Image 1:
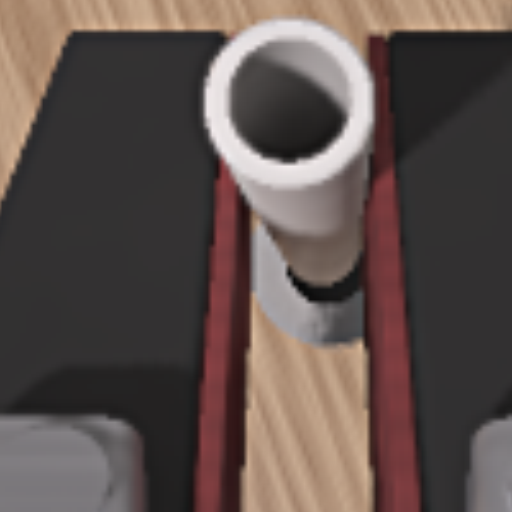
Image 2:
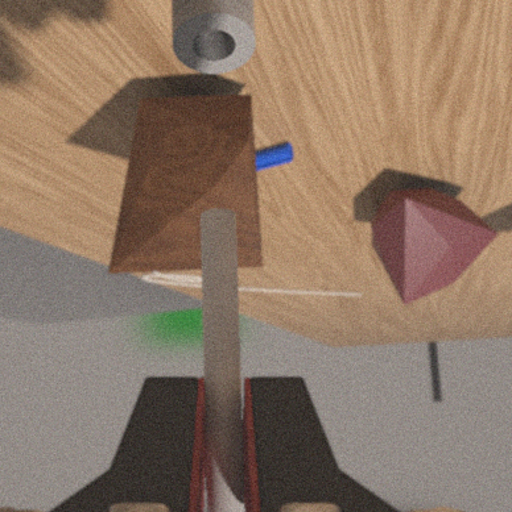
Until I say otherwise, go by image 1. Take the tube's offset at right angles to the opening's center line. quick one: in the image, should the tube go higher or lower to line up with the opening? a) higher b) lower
a

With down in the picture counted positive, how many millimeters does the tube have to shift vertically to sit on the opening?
-0.8 mm

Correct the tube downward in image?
No
